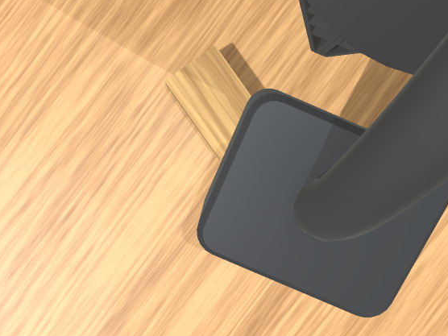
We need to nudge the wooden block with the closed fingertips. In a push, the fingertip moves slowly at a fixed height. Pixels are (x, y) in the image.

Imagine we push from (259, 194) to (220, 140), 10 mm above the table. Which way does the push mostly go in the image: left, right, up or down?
up

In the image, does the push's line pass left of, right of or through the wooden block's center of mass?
Left of it

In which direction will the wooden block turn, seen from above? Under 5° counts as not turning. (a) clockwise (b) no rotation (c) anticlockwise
a
